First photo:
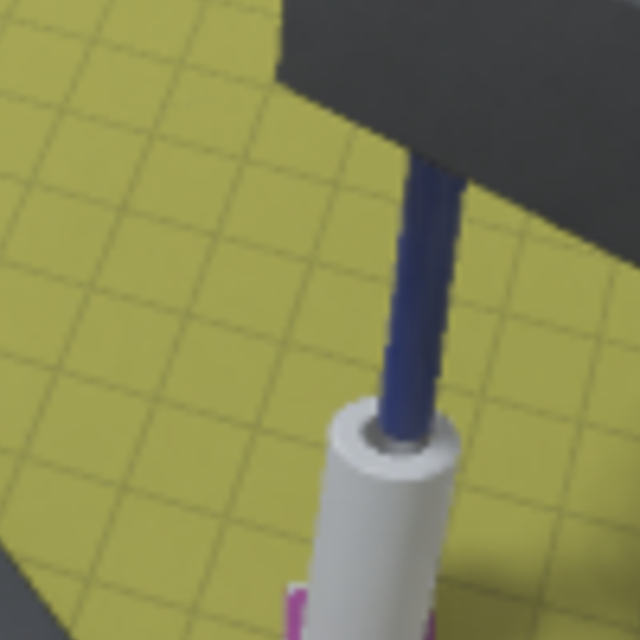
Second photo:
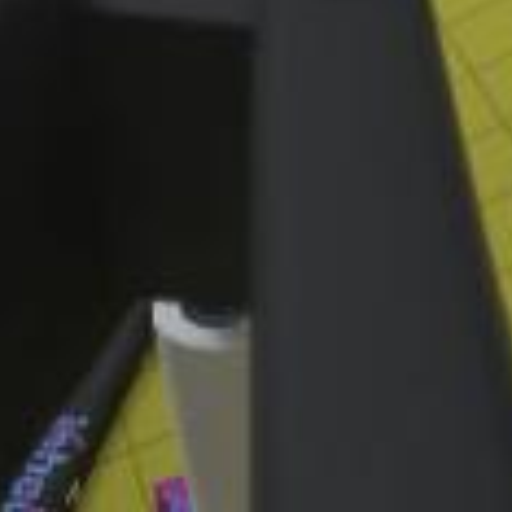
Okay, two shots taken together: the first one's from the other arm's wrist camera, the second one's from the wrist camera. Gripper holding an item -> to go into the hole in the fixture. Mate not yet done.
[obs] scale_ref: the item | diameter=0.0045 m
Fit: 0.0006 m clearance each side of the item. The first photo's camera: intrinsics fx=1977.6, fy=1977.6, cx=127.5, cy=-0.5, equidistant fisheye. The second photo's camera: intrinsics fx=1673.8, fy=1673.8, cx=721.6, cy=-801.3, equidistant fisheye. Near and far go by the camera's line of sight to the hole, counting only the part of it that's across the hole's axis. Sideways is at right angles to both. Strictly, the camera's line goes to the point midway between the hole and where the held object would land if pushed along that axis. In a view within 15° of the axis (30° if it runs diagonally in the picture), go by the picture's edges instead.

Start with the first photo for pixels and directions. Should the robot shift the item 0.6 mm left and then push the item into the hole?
No. Swing the item's back end 2° farther from the camera, pivoting on its tip. Then make that move, and push it straight in.
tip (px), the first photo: (403, 435)
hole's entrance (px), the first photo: (396, 433)
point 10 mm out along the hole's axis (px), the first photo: (412, 333)
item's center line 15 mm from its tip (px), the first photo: (422, 286)
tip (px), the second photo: (213, 310)
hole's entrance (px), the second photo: (215, 307)
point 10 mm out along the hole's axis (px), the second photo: (200, 211)
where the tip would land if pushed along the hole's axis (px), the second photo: (213, 311)
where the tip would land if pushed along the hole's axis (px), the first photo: (402, 437)
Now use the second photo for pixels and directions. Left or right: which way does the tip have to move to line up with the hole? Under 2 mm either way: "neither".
neither
